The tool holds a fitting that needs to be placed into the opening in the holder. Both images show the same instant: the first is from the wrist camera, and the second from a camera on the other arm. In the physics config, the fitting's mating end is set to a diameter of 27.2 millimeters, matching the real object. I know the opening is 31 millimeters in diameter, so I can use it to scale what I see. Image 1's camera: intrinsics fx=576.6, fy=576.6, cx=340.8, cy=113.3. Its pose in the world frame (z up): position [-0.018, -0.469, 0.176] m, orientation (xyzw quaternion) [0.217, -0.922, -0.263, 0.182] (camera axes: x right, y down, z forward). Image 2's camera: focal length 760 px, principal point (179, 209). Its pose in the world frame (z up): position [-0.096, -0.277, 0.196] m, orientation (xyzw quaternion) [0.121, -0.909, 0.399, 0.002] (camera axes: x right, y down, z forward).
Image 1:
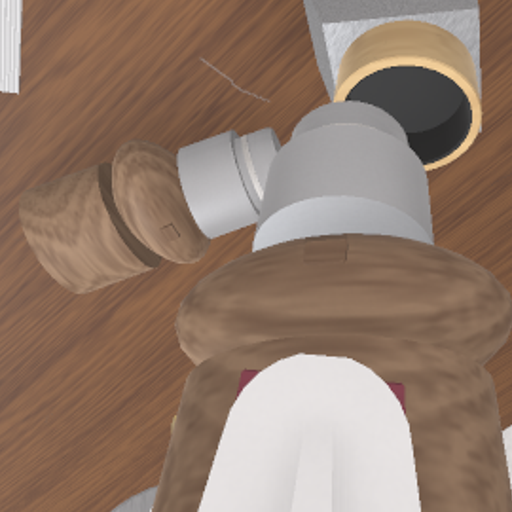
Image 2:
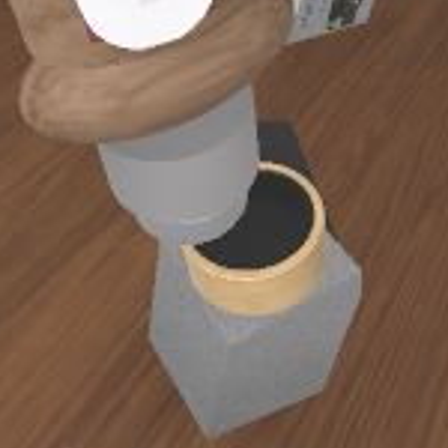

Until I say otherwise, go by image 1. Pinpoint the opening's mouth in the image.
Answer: (405, 119)
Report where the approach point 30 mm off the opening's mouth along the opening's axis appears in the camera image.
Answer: (405, 210)
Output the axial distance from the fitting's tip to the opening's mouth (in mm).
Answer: 12
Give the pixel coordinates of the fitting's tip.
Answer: (349, 145)
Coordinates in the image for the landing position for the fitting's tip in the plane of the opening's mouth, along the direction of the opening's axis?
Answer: (353, 112)
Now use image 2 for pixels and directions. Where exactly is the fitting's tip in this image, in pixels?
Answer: (190, 201)
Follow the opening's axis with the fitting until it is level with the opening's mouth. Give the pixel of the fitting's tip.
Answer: (199, 231)
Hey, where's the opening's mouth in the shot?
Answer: (249, 216)
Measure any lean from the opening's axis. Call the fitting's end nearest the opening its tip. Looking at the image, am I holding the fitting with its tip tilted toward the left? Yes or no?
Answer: Yes
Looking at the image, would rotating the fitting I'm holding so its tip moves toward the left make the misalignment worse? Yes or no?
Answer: Yes
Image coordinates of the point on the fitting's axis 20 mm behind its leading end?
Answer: (178, 142)
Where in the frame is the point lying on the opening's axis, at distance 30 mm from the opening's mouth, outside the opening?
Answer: (234, 134)
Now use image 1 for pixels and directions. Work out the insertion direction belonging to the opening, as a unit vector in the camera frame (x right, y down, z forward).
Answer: [0.09, -0.62, 0.78]
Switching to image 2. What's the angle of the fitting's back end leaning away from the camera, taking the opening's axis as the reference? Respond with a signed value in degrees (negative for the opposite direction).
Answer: 1
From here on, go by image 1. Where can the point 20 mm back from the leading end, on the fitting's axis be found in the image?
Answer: (345, 210)
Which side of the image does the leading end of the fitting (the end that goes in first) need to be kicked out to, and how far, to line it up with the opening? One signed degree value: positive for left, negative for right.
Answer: -2°
